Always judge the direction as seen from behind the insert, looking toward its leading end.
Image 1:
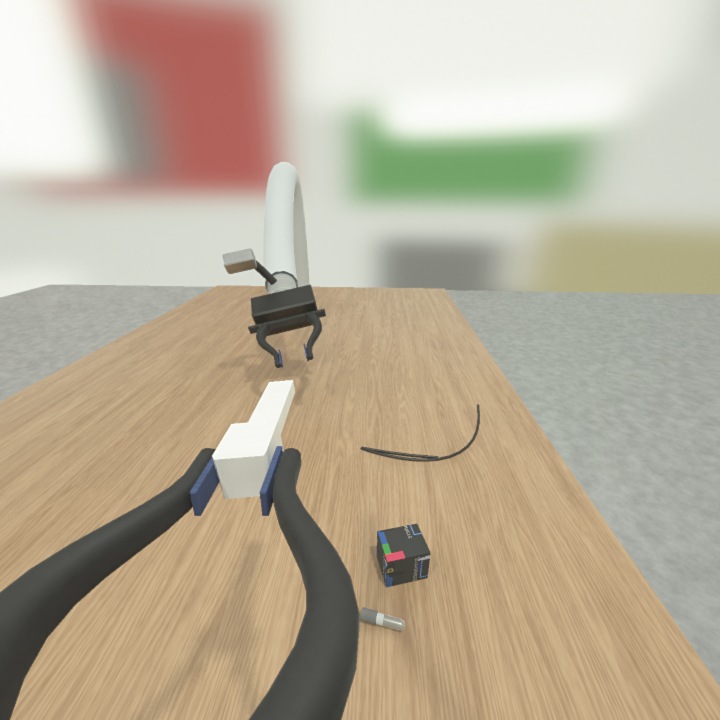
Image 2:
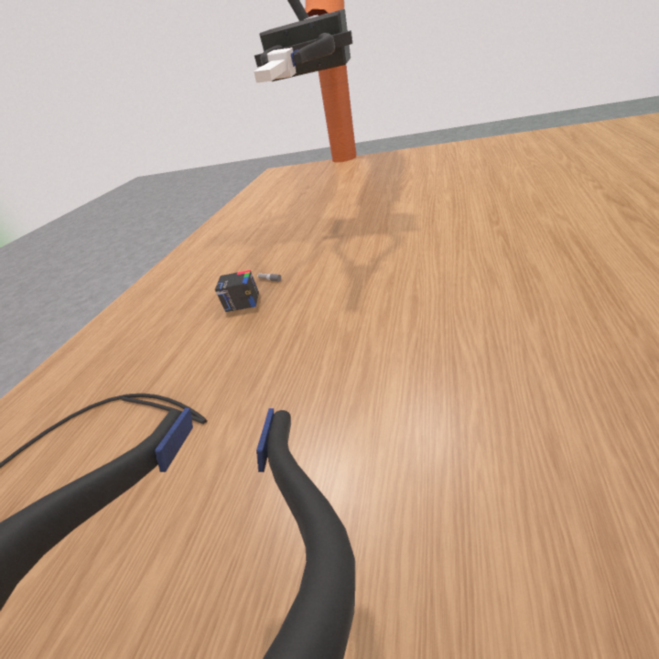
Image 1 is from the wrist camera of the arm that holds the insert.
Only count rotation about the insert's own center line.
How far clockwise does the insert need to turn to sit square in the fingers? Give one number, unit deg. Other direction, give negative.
+5
